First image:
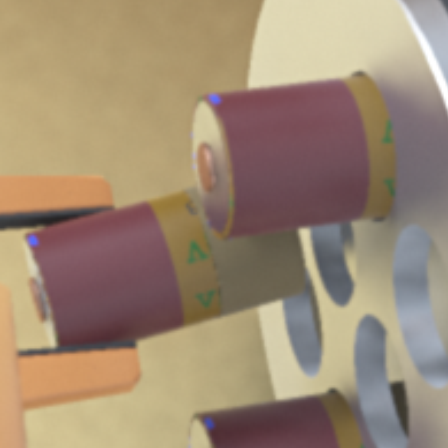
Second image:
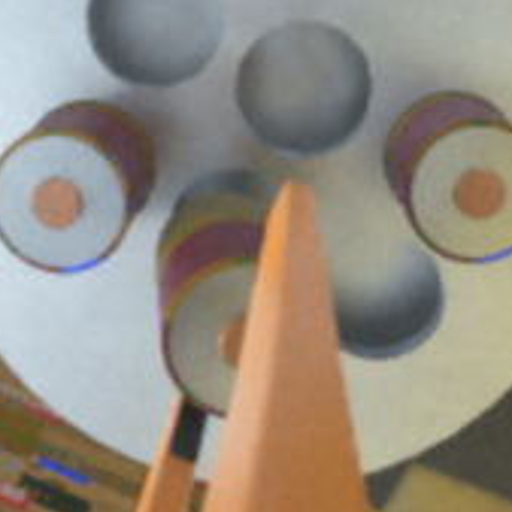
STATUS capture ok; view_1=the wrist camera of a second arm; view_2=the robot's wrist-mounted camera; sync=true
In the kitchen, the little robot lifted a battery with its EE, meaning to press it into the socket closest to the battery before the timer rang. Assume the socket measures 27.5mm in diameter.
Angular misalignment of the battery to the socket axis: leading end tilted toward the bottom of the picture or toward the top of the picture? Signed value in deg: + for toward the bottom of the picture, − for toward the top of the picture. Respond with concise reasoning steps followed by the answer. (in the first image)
Leading end at (283, 230)
50 mm back along its center line: (40, 299)
If it were straight, that would be at (34, 264)
The difference has a component of 34.9 px toward the bottom of the picture
At about 5.22 px/mm, that's 34.9 / 5.22 = 6.7 mm
Its tail end leans asin(6.7 / 50) = 8° that way, so its leading end points toward the top of the picture
Final answer: -8
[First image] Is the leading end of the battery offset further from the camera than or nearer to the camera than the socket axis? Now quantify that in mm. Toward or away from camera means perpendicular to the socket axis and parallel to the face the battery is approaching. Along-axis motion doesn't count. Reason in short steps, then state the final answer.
The first image: leading end at (283, 230), socket at (331, 237)
The second image: leading end at (222, 257), socket at (235, 235)
Let g be the gap along the axis, d the offset away from the first image's camera, and s the offset downward in the first image
s ≈ -2.8 mm
In the first image it looks 9.0 mm out along the axis: 0.95 g + 0.31 d = 9.0
In the second image it looks -1.8 mm across the axis (right is positive): 0.72 d + 0.69 s = -1.8
Solving: g = 9.4 mm, d = 0.2 mm
Final answer: Further, 0.2 mm
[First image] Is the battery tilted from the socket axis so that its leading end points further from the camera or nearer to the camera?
Nearer
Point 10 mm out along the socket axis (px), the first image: (283, 244)
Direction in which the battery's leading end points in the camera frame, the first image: [0.96, -0.26, 0.12]
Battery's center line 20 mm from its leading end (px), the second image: (231, 285)
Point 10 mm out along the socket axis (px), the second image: (233, 249)
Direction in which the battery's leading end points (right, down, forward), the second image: [-0.19, -0.10, 0.98]
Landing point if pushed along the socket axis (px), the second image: (225, 243)
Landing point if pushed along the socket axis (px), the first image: (328, 223)
